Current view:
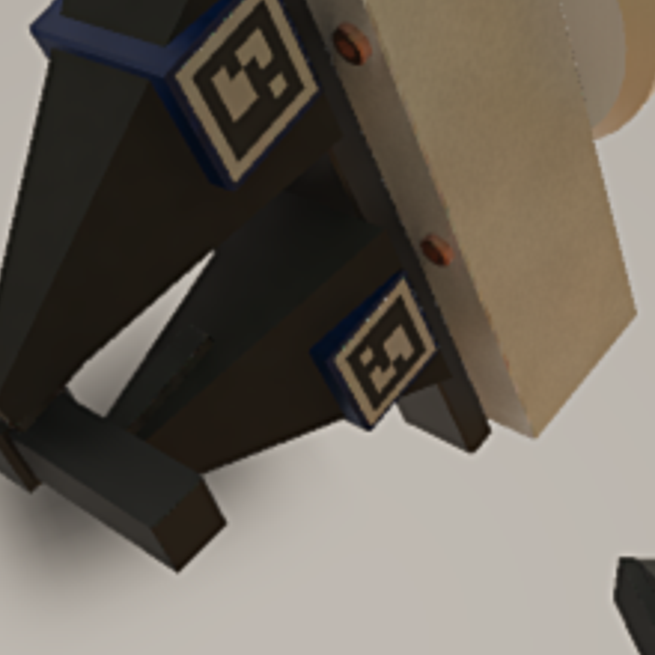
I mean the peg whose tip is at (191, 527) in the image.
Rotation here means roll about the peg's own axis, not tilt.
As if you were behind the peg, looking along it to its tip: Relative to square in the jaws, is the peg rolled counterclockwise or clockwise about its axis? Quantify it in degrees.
8 degrees counterclockwise
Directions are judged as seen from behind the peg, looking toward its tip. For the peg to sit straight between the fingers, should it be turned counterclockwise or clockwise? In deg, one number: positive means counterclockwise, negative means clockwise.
-8
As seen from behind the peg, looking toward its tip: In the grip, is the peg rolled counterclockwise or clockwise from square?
counterclockwise
